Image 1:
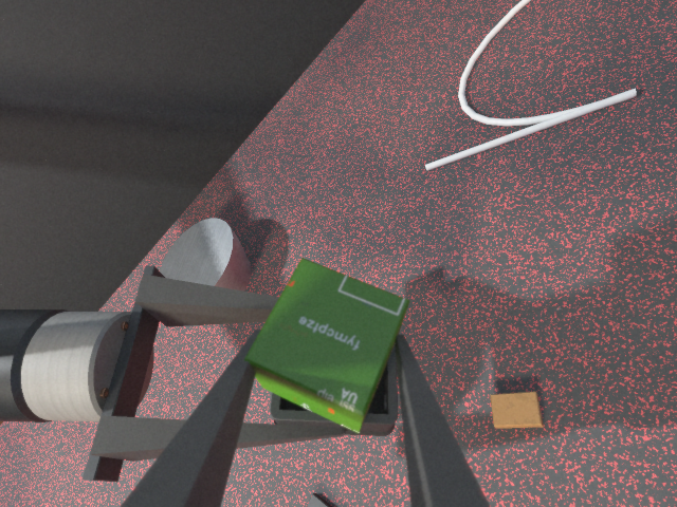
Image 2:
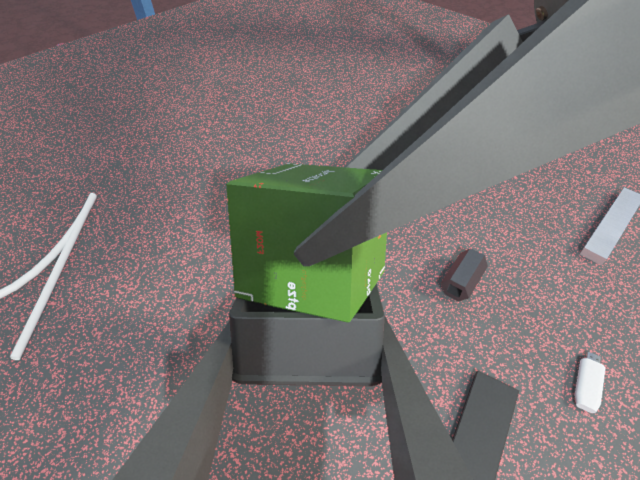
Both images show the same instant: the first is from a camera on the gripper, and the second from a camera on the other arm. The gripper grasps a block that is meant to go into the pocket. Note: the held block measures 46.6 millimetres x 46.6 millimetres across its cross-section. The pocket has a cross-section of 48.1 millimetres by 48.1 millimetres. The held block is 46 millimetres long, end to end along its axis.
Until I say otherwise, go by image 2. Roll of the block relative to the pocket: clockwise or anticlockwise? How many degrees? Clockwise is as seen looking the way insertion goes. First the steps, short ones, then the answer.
Across its leading end, its midline runs from (267, 276) to (366, 295)
Matched to the pocket, that would run from (260, 284) to (368, 286)
So it's rolled about 22° clockwise
=> 22 degrees clockwise

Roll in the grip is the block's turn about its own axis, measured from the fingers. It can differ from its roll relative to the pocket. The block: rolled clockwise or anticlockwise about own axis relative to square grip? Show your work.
Across its leading end, its midline runs from (267, 276) to (366, 295)
Square in the fingers, that would run from (260, 284) to (368, 286)
So it's rolled about 22° clockwise
=> clockwise

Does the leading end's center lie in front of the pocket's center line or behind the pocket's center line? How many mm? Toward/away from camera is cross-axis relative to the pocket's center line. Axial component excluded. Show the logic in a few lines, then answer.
Image 2: leading end at (314, 285), pocket at (309, 283)
Image 1: leading end at (332, 362), pocket at (336, 358)
Let g be the gap along the axis, d the offset away from image 2's camera, and s the offset to the right in image 2
s ≈ 2.1 mm
In image 2 it looks -0.7 mm out along the axis: 0.9 g + 0.43 d = -0.7
In image 1 it looks -1.9 mm across the axis (right is positive): 1.0 d - 0.04 s = -1.9
Solving: g = 0.1 mm, d = -1.8 mm
=> 1.8 mm in front

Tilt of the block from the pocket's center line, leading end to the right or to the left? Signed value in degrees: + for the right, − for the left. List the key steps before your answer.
Leading end at (314, 285)
30 mm back along its center line: (314, 215)
If it were straight, that would be at (314, 215)
The difference has a component of 0.0 px to the left
At about 2.58 px/mm, that's 0.0 / 2.58 = 0.0 mm
Its tail end leans asin(0.0 / 30) = 0° that way
=> 0
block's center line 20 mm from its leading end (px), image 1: (331, 349)
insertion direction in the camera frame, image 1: [0.00, 0.49, 0.87]
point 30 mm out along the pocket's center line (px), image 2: (309, 214)
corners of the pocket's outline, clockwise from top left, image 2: (261, 261), (362, 262), (373, 313), (240, 311)
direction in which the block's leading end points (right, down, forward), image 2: [-0.01, 0.94, 0.35]
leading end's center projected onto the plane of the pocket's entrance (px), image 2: (314, 285)
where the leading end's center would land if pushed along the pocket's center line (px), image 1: (332, 362)
